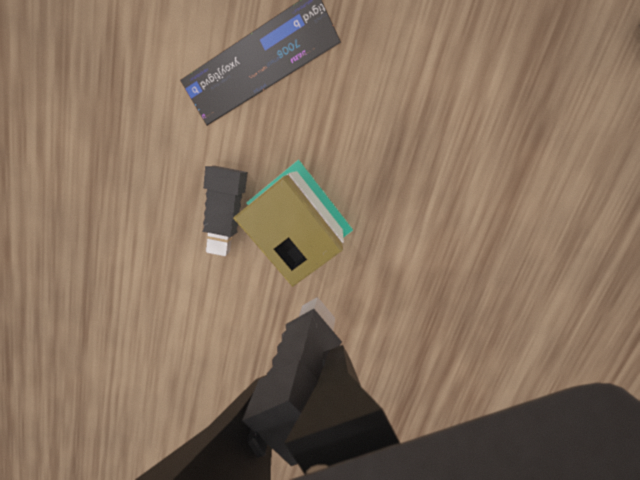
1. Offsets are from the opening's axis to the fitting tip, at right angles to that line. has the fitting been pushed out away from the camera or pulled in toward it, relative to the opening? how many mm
pushed out away from the camera, 14.1 mm
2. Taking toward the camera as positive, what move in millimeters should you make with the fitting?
14.1 mm
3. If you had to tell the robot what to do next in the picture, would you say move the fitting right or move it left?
I'd say move it left.
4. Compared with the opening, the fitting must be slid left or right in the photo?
Left
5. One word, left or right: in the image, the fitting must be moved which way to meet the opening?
left
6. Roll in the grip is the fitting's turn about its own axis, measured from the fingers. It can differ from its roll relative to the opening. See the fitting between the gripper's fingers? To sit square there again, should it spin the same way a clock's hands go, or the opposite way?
It should spin the same way as a clock's hands, by 10.8°.
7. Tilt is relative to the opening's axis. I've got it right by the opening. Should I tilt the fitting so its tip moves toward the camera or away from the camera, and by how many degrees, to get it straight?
Tip away from the camera, 9.6°
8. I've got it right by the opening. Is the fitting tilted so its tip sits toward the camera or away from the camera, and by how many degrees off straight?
Tip toward the camera, 9.6°
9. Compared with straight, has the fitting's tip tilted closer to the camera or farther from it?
Closer to the camera.
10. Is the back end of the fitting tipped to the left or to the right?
left
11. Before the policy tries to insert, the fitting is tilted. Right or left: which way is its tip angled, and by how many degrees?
Right, 2.9 degrees
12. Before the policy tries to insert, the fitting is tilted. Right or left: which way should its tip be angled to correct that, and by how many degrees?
Left, 2.9 degrees
